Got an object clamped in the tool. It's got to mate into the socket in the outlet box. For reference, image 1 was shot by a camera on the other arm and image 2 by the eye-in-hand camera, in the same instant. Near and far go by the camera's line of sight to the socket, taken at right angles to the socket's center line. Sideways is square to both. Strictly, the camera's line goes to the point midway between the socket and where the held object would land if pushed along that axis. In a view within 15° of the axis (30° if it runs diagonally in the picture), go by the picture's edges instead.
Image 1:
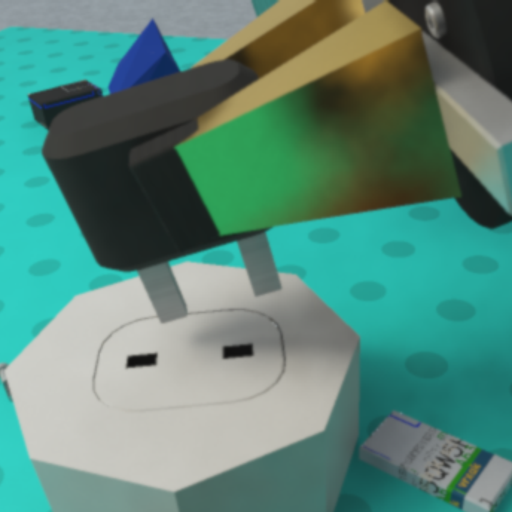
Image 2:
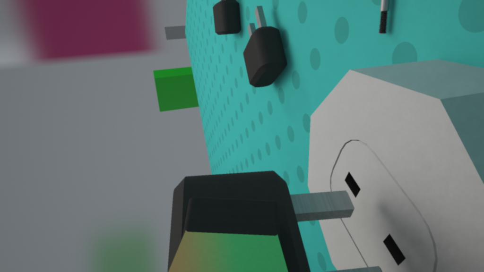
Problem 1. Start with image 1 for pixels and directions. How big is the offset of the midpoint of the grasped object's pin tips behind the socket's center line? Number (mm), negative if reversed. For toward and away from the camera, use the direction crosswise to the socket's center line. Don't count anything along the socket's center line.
5.0
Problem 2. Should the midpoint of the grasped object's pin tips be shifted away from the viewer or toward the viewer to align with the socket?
Toward
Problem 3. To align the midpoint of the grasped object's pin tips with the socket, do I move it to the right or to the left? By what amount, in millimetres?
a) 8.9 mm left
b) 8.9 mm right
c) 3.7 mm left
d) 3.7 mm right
a
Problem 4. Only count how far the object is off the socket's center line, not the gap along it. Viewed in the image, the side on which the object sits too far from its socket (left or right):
Right
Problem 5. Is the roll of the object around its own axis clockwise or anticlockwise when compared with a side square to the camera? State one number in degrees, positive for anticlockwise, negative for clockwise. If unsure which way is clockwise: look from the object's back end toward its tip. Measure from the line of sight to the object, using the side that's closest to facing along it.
-7
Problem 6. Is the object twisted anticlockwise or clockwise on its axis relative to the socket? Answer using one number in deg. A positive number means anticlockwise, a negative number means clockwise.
4
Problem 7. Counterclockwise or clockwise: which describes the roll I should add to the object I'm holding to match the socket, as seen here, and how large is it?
Clockwise, 4°.
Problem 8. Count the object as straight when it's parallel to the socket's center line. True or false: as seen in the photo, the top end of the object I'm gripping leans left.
True
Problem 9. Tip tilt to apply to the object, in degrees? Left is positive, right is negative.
+10°
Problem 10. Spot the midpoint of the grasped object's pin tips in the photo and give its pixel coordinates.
[221, 302]
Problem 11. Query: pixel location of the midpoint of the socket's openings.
[189, 355]
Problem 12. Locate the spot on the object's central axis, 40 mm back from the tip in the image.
[159, 138]
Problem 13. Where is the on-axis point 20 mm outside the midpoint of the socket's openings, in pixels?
[176, 281]
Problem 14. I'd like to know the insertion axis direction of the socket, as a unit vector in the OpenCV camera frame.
[0.08, 0.78, 0.62]
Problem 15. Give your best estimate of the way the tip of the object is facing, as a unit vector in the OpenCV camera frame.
[0.25, 0.72, 0.64]
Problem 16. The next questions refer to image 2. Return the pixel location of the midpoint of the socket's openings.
[371, 214]
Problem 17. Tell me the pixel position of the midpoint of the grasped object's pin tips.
[365, 239]
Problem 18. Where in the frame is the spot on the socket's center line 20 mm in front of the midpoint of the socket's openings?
[310, 230]
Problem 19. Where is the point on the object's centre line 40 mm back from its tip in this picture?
[208, 254]
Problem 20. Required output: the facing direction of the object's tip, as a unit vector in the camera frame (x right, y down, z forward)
[0.99, -0.05, 0.10]
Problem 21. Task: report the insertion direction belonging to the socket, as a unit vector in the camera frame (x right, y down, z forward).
[0.96, -0.15, 0.25]
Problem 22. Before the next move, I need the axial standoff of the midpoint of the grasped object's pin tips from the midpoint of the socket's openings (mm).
9.7 mm
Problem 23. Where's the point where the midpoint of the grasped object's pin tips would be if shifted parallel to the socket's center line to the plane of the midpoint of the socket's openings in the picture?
[396, 230]
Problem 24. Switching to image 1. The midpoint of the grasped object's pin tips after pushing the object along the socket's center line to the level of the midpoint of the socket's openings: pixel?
[225, 337]
